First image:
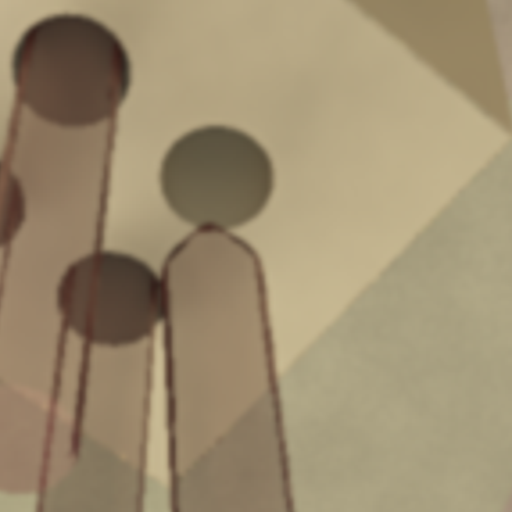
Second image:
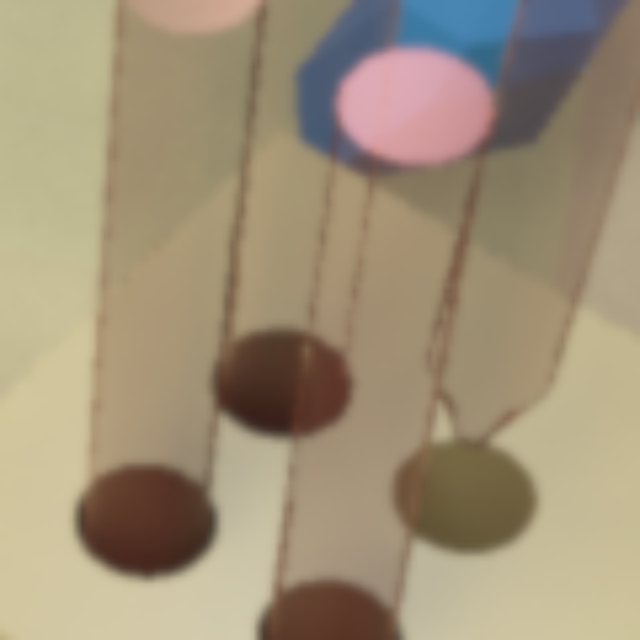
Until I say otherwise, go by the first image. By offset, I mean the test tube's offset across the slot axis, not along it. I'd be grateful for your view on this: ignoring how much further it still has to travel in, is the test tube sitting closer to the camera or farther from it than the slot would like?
farther

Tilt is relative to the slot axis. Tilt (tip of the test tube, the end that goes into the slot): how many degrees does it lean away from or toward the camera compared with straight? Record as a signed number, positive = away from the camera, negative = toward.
2°

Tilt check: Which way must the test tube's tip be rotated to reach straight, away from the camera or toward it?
The tip must be rotated 2° toward the camera.

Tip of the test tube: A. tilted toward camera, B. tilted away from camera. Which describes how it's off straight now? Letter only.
B

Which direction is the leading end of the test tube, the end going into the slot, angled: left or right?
left

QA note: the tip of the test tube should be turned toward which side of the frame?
Right
